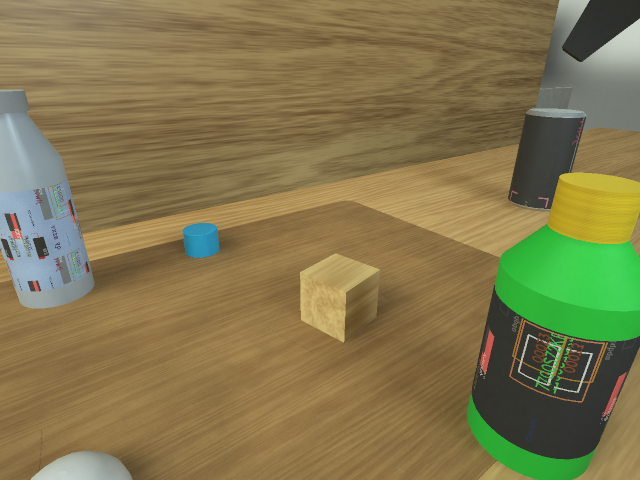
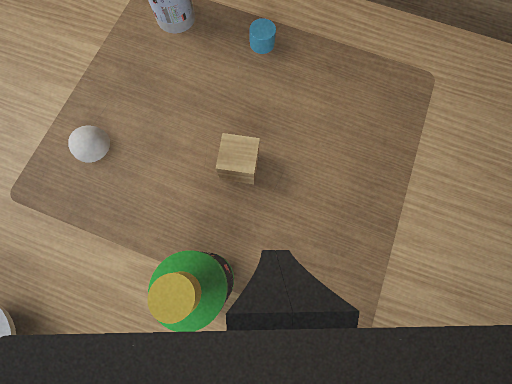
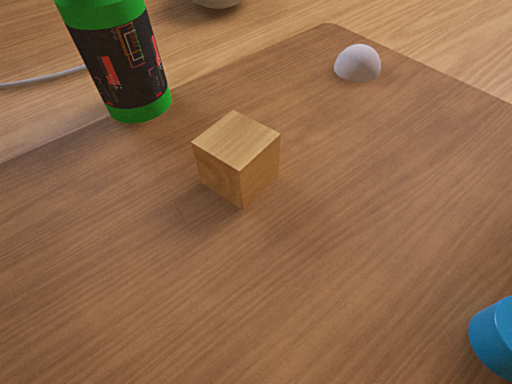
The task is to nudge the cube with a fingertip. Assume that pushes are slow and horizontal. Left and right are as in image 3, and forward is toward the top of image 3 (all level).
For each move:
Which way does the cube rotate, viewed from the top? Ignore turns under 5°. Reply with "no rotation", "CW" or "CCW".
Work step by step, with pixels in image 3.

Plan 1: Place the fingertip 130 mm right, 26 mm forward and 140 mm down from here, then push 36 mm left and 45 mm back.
Center of mass: (238, 159)
Path: (273, 88) to (220, 130)
Looking along the push, its line passes 17 mm right of the center of mass.
Pushing on the right turns it counterclockwise.
Answer: CCW
